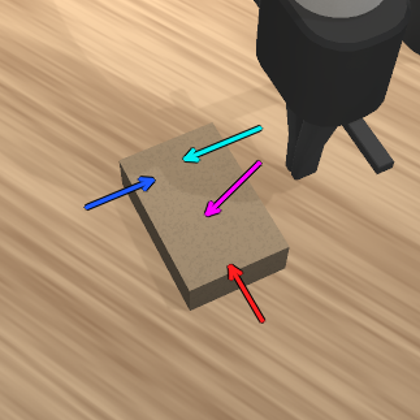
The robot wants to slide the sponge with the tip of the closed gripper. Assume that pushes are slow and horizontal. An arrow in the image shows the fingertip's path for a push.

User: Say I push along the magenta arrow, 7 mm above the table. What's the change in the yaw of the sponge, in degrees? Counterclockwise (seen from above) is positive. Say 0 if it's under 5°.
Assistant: 0
